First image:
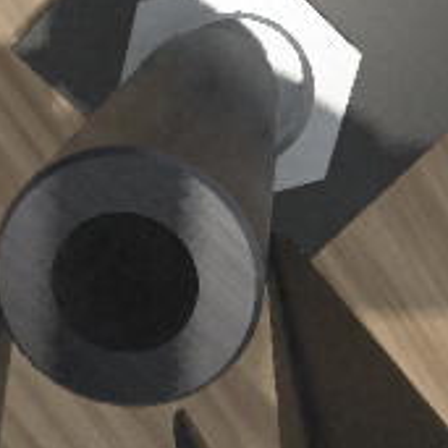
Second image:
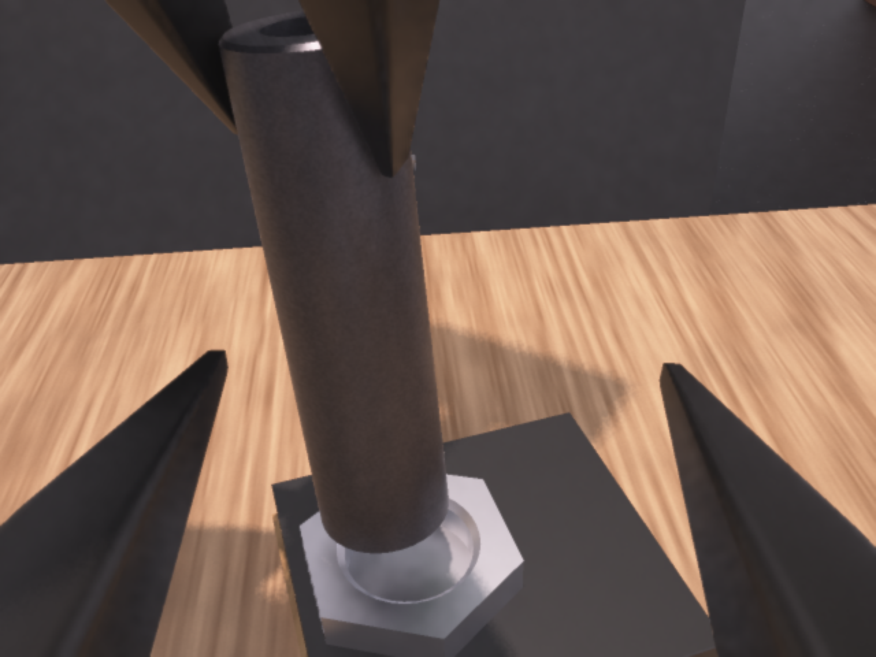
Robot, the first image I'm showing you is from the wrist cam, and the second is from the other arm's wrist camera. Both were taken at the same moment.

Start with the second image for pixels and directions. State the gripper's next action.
Tilt the held pipe's rear end 2.7 degrees to the right and 4.8 degrees toward the viewer, pivoting on its tip. Shift the held pipe 0.005 m to the right and 0.004 m toward the viewer. Then push it straight in.

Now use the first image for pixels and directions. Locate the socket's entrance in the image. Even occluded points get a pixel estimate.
(233, 92)

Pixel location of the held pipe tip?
(206, 102)

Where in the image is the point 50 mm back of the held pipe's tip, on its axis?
(184, 150)

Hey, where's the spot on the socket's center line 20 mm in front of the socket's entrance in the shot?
(235, 111)

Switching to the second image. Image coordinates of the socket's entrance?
(408, 542)

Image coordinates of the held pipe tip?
(385, 505)

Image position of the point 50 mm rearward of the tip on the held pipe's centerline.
(359, 348)

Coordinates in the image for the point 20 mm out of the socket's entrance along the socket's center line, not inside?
(404, 491)

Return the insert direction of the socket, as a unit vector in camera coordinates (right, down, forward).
[0.03, 0.81, 0.58]

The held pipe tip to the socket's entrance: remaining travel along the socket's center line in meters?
0.011 m

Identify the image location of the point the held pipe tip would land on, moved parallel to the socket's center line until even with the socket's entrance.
(387, 534)

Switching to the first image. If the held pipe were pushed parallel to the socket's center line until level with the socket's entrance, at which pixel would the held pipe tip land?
(206, 92)

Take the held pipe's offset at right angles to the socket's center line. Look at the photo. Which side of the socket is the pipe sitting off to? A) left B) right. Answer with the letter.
A

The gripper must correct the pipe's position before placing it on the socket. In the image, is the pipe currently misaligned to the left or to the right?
To the left
